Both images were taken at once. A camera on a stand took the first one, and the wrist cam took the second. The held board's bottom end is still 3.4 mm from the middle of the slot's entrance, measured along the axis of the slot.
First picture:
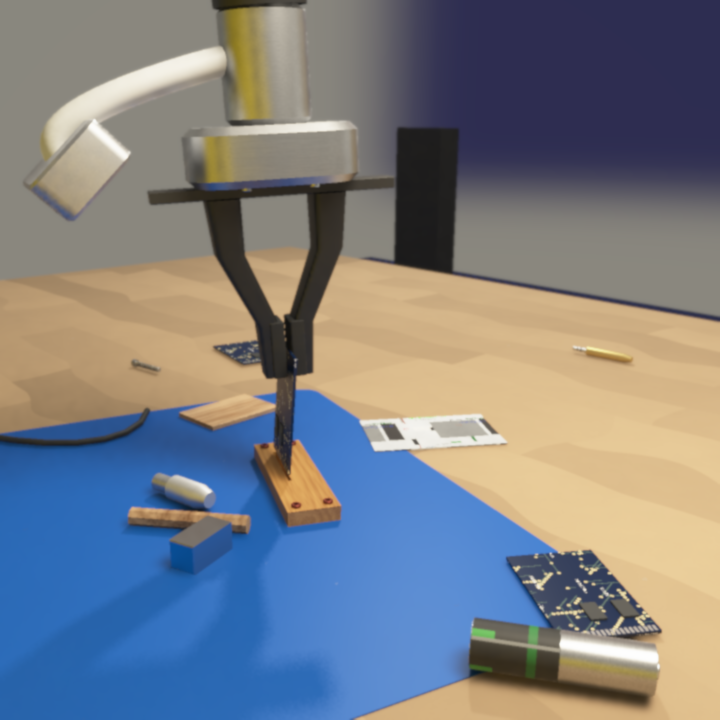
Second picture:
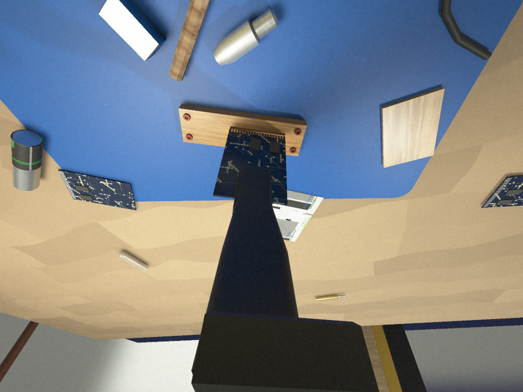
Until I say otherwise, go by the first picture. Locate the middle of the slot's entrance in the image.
(281, 465)

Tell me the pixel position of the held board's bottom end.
(281, 460)

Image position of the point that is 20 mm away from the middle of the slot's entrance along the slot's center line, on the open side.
(281, 432)

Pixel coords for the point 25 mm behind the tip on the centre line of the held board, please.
(283, 418)

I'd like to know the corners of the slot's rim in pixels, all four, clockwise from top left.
(272, 452), (276, 451), (292, 480), (288, 480)

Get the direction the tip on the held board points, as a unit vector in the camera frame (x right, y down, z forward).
[-0.08, 0.96, 0.27]

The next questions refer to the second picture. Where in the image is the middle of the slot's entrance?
(257, 130)

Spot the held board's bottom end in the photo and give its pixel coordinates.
(257, 133)

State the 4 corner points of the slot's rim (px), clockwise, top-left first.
(230, 126), (285, 133), (284, 135), (229, 128)

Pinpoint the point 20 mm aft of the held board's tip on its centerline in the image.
(255, 149)

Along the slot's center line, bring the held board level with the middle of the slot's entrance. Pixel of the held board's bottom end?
(257, 130)

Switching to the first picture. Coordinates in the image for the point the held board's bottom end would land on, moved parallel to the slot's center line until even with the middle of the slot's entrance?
(281, 465)

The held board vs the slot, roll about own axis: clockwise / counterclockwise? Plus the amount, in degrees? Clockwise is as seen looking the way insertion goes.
1° clockwise
